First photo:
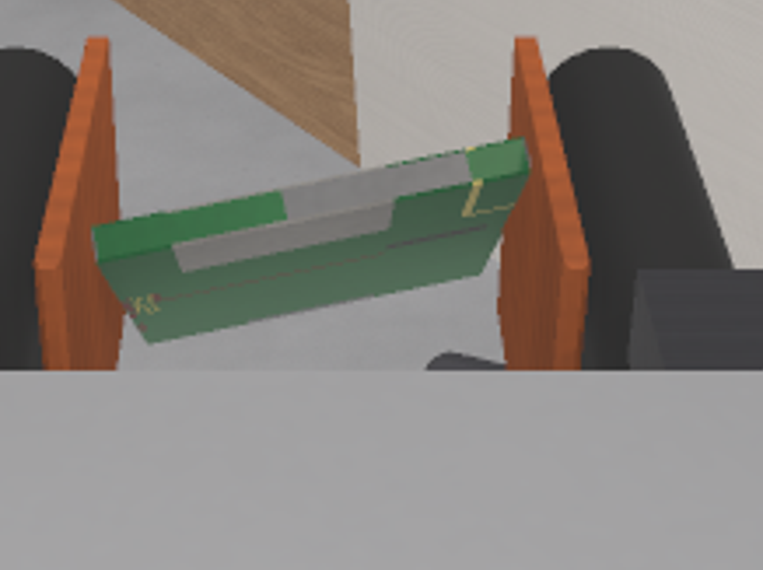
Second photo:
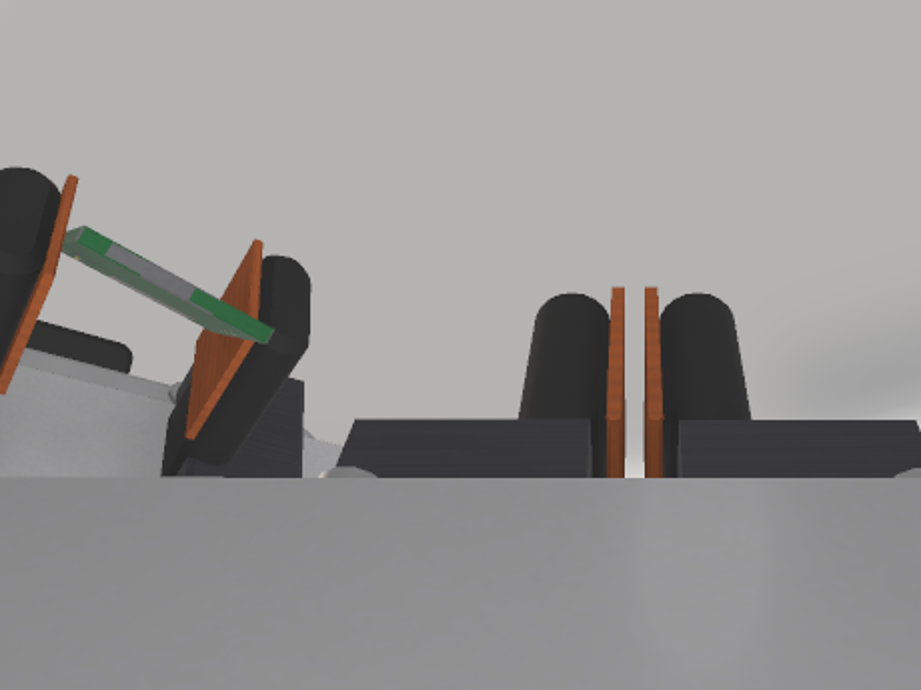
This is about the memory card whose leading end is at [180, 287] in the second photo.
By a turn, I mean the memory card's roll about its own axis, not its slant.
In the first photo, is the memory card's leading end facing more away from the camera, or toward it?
Away
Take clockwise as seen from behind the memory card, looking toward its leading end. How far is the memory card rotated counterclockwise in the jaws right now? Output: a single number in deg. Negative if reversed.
12
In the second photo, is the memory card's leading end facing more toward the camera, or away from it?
Toward
